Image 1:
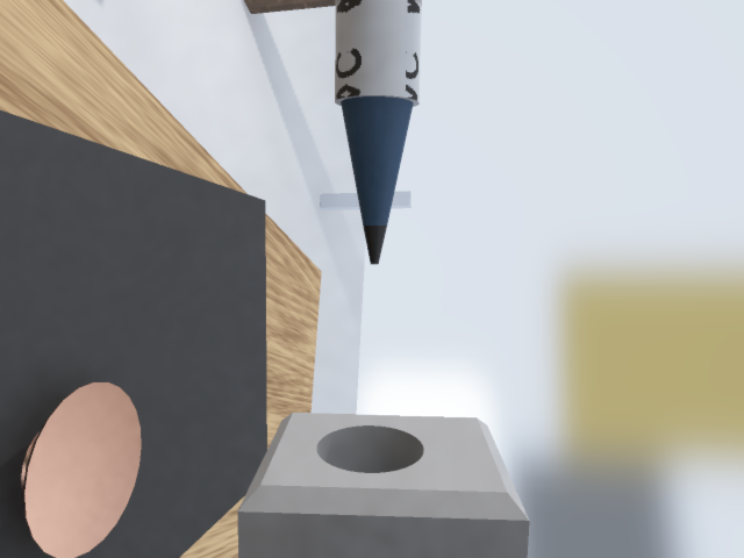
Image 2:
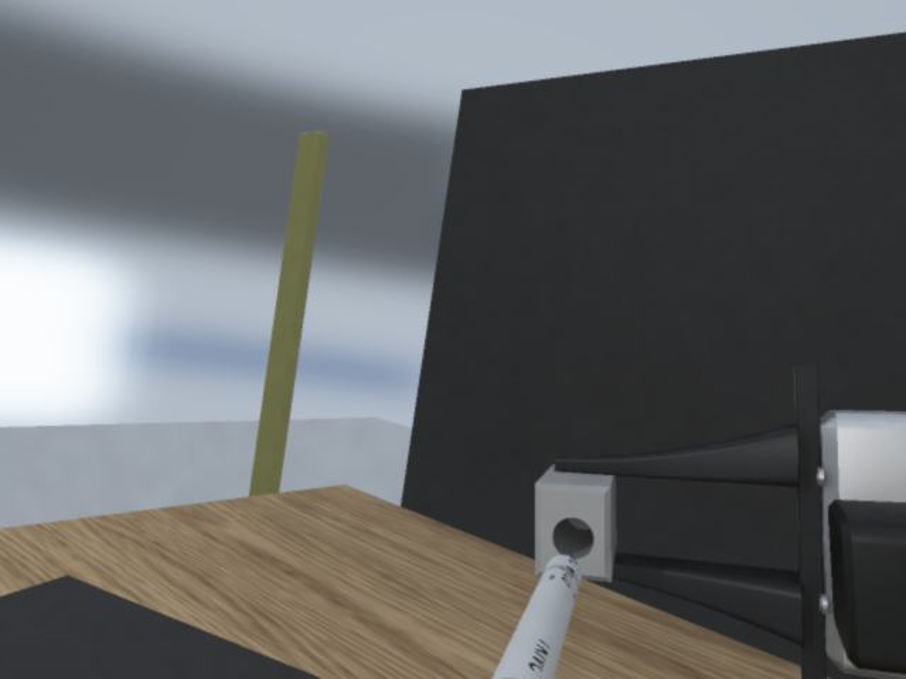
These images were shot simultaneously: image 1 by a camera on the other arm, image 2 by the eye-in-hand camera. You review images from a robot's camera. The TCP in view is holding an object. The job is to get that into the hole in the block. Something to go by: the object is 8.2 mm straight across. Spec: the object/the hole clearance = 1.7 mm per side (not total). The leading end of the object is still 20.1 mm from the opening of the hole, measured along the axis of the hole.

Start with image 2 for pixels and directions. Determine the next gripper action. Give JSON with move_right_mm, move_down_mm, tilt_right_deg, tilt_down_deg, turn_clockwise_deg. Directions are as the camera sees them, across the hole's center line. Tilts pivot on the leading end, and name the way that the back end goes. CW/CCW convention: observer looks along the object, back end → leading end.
{"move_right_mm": -1.1, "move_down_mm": 0.1, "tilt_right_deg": 0, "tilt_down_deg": 0, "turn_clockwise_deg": 0}
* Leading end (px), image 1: [374, 264]
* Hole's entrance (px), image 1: [370, 447]
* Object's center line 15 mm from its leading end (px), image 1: [376, 111]
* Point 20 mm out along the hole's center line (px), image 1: [373, 264]
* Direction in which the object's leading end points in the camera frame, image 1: [-0.02, 0.99, 0.14]
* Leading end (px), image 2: [570, 555]
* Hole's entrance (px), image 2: [573, 538]
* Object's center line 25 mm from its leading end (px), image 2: [559, 584]
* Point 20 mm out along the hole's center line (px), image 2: [565, 556]
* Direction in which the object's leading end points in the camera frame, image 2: [0.26, 0.06, 0.96]
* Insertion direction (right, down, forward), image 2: [0.26, 0.06, 0.96]
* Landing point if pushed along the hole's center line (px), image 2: [577, 538]
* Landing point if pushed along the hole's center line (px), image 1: [371, 451]
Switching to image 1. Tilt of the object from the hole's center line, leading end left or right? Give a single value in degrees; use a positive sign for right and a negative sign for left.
0
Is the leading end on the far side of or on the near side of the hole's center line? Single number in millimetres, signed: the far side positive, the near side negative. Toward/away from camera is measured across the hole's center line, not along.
-1.1
